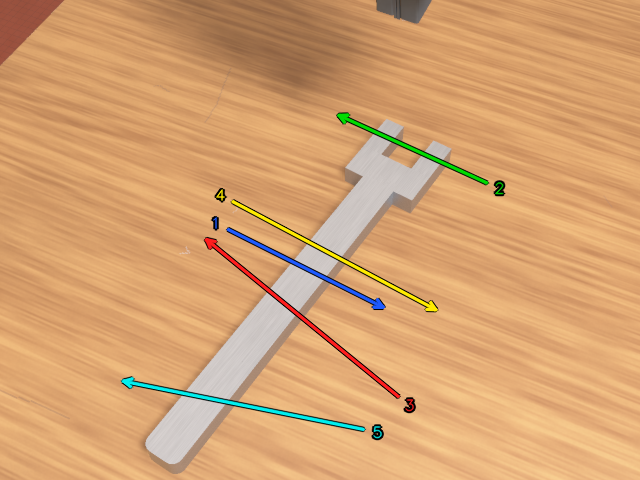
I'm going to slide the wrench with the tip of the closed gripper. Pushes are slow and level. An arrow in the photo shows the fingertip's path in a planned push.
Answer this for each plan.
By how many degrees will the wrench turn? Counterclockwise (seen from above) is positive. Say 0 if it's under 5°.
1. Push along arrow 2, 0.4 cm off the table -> 30
